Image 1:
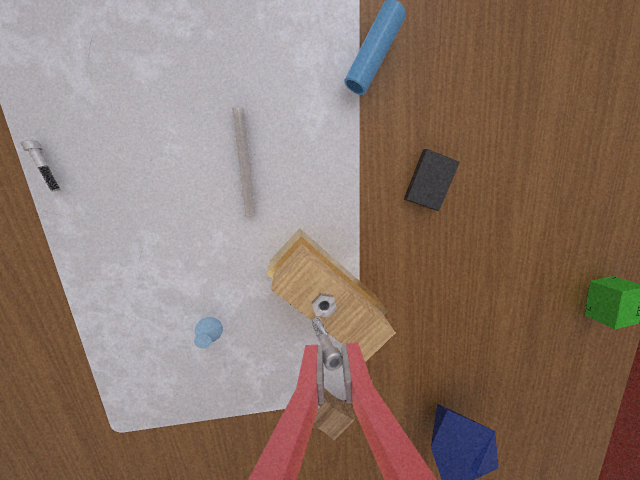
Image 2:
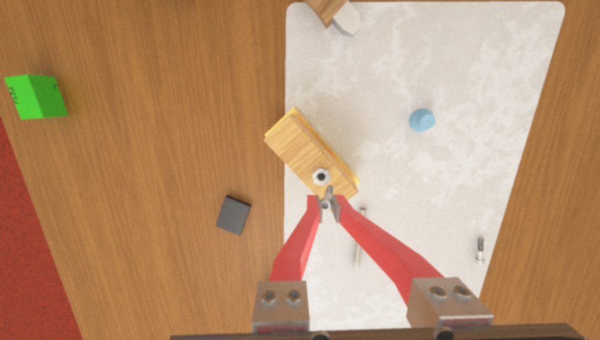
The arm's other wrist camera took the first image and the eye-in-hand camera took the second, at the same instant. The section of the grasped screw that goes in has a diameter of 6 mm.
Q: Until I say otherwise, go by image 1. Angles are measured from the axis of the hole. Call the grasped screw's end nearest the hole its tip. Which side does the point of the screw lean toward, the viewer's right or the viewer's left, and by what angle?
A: The viewer's left, 8°

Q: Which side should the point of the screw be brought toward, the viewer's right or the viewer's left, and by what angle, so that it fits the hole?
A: The viewer's right, 8°

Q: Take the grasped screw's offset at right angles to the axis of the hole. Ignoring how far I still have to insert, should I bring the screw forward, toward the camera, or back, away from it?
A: I should bring it back.

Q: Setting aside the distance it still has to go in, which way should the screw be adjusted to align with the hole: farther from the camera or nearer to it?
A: Farther

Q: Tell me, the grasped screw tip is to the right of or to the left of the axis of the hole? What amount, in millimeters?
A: Left, 7.4 mm

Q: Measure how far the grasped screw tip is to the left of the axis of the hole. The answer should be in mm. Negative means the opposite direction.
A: 7.4
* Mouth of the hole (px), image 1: [324, 306]
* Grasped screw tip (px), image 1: [316, 320]
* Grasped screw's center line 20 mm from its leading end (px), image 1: [325, 341]
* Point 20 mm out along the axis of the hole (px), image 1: [329, 323]
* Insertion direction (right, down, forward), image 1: [-0.12, -0.24, 0.96]
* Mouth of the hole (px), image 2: [321, 177]
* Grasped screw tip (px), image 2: [330, 188]
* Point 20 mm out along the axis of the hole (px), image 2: [321, 184]
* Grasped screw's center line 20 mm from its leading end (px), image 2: [327, 197]
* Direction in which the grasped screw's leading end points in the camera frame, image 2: [0.23, -0.28, 0.93]
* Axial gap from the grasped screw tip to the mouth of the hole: 19.8 mm
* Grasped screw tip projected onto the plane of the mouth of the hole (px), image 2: [329, 180]
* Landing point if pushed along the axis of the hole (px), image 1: [313, 304]
